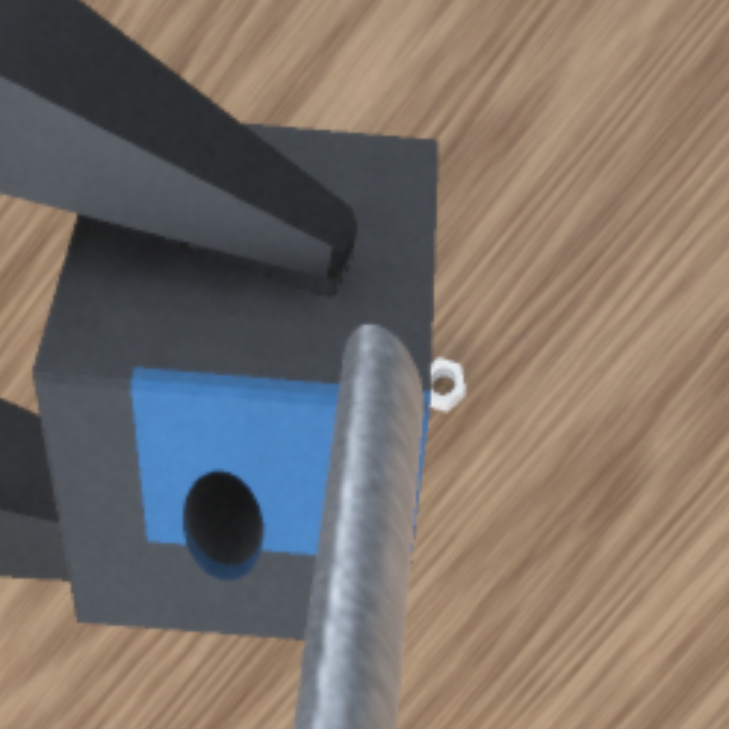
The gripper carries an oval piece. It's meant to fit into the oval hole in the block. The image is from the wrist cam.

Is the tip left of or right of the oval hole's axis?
right

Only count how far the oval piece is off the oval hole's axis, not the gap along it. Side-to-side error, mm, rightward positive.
10.9 mm

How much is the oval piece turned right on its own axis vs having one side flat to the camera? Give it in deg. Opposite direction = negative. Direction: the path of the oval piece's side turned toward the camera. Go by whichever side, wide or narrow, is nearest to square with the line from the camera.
-22.8

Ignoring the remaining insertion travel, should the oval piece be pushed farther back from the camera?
Yes.

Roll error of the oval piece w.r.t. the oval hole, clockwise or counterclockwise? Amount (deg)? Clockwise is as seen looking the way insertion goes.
counterclockwise, 21.5°

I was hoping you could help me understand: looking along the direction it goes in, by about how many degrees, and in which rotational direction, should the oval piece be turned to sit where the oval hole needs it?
21.5° clockwise

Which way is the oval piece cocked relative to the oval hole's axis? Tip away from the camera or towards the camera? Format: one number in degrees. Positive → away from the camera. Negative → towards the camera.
-0.3

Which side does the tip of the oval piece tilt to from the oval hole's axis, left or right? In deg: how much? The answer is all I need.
right, 1.6°

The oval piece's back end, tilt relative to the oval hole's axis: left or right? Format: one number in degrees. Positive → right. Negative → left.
-1.6
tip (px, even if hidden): (384, 381)
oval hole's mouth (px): (223, 528)
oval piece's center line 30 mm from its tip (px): (350, 690)
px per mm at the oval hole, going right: 12.4
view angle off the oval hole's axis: 39.6°
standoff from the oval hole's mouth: 0.2 mm
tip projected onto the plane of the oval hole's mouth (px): (384, 380)
